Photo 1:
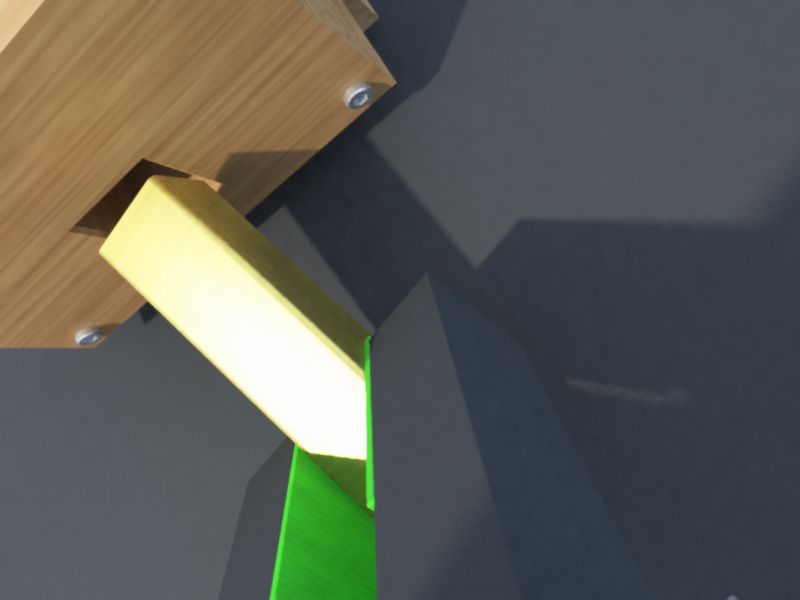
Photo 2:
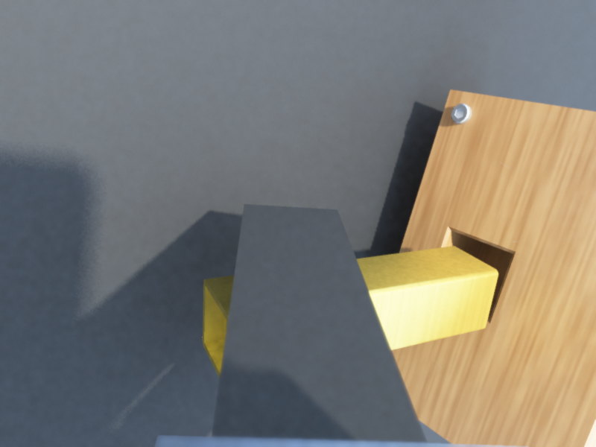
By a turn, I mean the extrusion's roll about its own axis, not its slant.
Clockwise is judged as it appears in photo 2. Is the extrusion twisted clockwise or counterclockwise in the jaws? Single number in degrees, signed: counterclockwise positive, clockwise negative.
0

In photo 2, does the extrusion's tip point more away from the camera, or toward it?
Away
